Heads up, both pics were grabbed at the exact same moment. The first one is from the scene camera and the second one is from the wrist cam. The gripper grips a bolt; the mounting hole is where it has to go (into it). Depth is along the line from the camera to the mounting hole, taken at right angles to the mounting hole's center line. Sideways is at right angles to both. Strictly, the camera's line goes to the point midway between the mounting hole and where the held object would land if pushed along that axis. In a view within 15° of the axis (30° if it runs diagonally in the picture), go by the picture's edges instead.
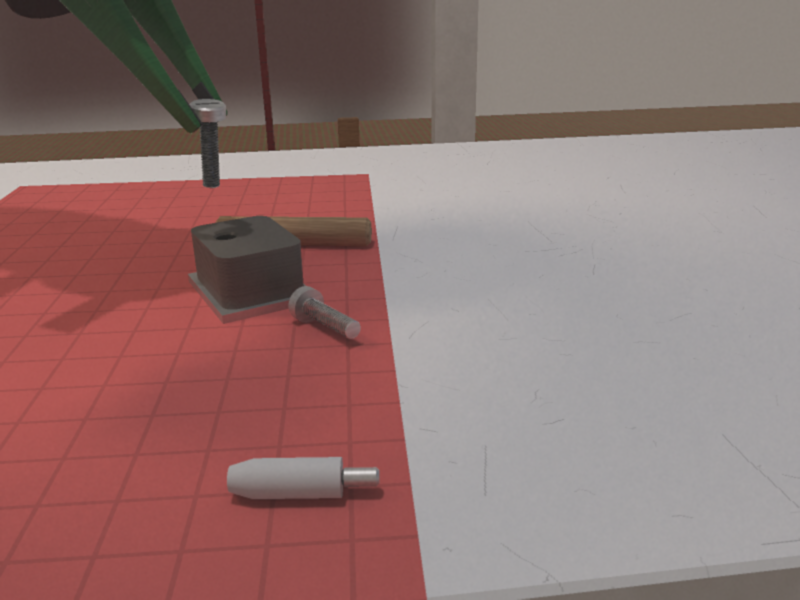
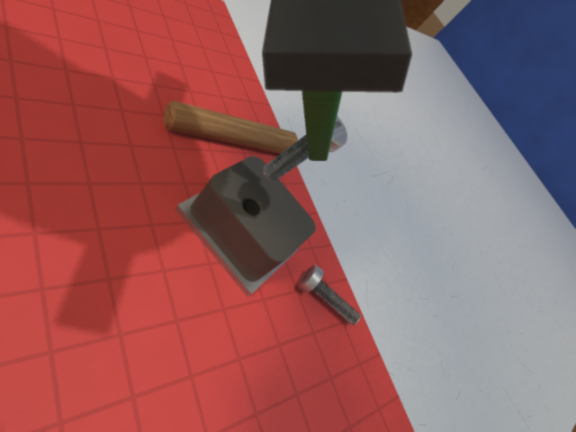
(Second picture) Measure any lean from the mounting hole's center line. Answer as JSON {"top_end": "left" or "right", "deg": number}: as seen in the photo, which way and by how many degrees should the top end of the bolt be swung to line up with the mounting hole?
{"top_end": "left", "deg": 8}
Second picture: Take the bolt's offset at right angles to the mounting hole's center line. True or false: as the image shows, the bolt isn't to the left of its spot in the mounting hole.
False
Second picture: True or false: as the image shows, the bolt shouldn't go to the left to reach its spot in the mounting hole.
True
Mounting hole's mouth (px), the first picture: x=225, y=235
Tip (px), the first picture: x=211, y=185
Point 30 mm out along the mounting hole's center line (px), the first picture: x=218, y=172
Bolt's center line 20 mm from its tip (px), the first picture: x=209, y=142
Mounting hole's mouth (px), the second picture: x=252, y=205
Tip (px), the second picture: x=270, y=173
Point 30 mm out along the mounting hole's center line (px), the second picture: x=287, y=169
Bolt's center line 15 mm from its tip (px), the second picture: x=293, y=156
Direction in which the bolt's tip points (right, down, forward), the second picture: [-0.65, 0.40, 0.64]
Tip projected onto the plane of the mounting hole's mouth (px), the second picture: x=243, y=202
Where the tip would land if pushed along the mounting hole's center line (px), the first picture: x=217, y=234
